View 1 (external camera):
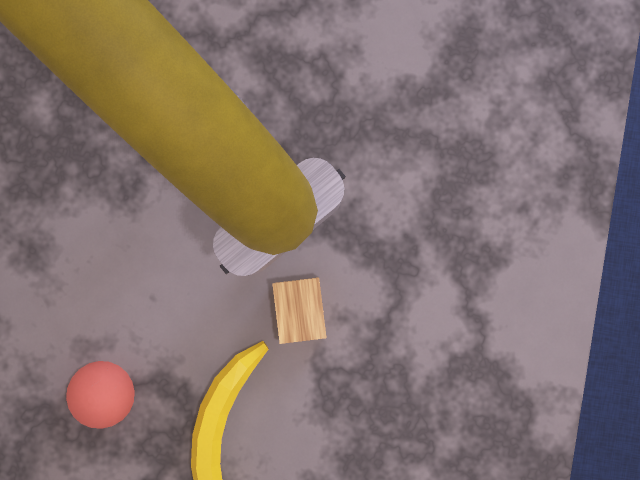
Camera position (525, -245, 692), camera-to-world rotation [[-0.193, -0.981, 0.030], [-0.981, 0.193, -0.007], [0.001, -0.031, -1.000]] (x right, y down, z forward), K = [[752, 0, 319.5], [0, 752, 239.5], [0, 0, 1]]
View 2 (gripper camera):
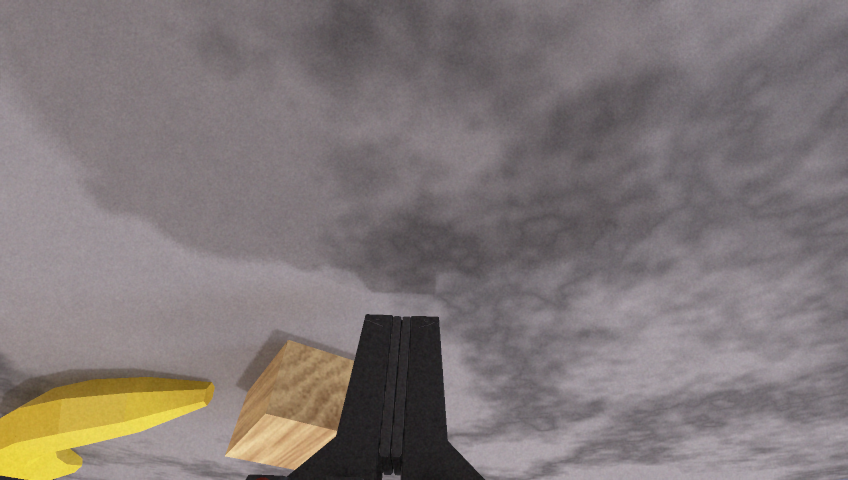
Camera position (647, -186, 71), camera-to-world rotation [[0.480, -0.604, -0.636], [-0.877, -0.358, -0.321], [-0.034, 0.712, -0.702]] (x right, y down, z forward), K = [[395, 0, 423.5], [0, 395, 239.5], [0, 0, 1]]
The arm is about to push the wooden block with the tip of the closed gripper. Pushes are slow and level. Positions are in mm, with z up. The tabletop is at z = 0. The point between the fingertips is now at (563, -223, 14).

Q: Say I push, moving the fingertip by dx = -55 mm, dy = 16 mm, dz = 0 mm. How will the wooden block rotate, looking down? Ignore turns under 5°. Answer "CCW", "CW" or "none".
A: CCW

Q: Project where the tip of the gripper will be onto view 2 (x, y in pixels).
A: (290, 390)
